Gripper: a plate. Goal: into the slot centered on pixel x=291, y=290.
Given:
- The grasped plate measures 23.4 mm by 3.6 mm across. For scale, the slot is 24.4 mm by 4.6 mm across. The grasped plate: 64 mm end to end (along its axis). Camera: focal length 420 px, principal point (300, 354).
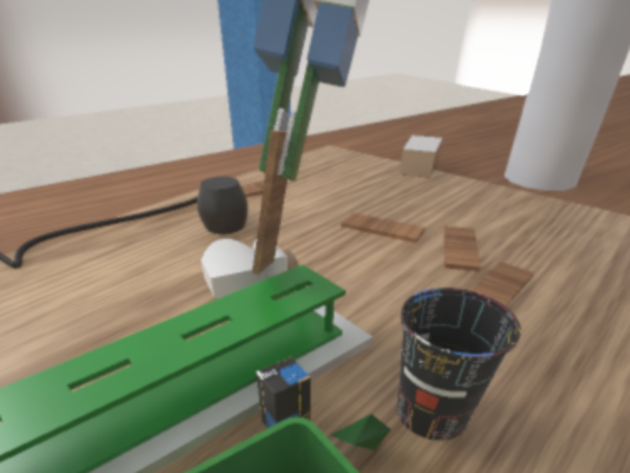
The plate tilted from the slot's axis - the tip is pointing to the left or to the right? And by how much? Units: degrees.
Left, 12 degrees
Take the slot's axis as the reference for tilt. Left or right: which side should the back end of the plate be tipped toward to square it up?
Left
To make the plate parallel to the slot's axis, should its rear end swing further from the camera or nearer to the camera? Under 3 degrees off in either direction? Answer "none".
Nearer
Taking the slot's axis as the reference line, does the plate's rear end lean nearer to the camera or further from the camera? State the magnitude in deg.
Further, 8 degrees
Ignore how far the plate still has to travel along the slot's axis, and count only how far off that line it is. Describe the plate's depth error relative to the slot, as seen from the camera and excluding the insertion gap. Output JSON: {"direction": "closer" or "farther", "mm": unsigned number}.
{"direction": "farther", "mm": 14.8}
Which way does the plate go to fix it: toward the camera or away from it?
Toward the camera, 14.8 mm.
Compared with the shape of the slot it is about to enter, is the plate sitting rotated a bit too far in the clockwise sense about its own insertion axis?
No
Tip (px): (263, 267)
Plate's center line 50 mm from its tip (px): (278, 165)
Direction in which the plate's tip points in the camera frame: [-0.19, 0.83, 0.52]
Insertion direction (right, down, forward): [0.01, 0.75, 0.66]
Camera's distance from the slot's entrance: 21.5 cm
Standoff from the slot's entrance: 0.0053 m
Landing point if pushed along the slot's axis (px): (264, 276)
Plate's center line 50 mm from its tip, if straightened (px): (255, 167)
